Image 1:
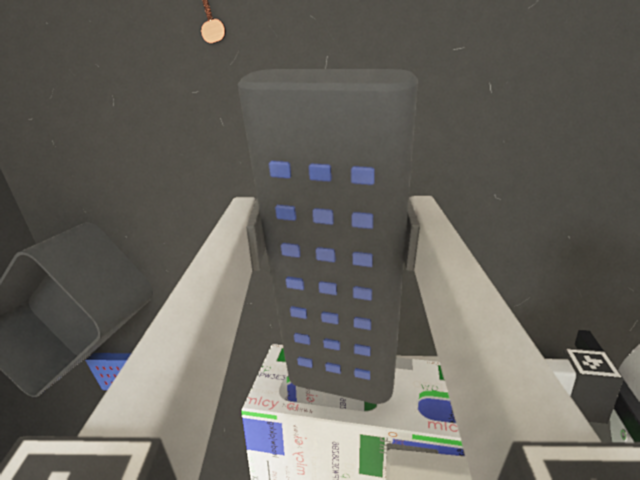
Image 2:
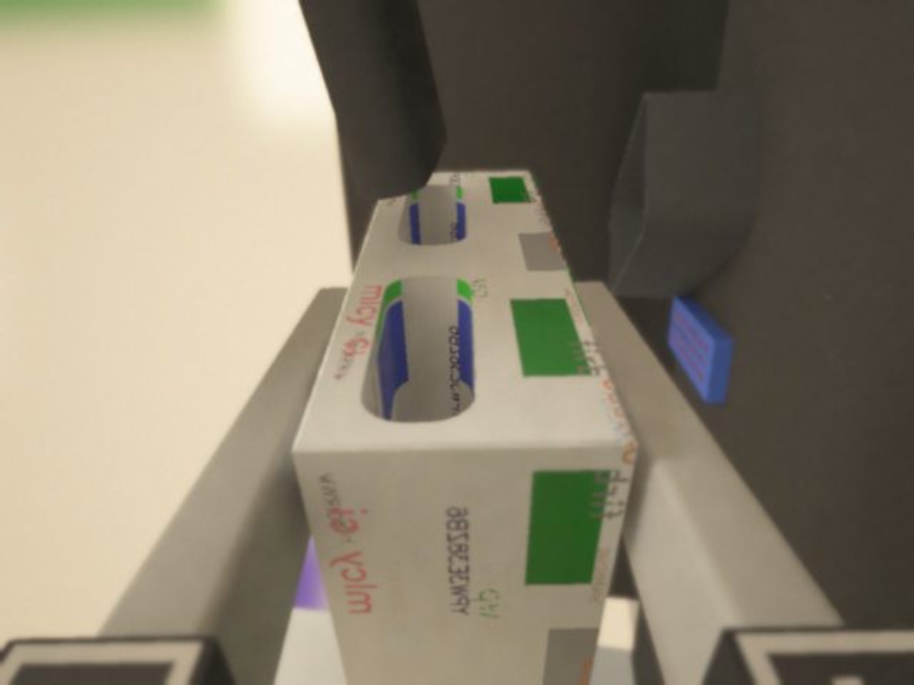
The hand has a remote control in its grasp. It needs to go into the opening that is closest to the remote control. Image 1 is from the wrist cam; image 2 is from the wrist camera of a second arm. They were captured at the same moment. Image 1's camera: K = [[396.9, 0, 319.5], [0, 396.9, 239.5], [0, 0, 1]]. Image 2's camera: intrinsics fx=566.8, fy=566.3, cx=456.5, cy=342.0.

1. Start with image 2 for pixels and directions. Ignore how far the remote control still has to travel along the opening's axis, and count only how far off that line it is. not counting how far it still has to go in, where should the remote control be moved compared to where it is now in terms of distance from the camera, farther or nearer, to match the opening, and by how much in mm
farther, 4.9 mm
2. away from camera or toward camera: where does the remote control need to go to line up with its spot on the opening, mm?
away from camera, 4.9 mm
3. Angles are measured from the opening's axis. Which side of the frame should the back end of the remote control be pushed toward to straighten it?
Right
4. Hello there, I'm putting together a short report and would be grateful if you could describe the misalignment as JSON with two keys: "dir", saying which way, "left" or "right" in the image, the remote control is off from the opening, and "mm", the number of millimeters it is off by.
{"dir": "left", "mm": 5.1}
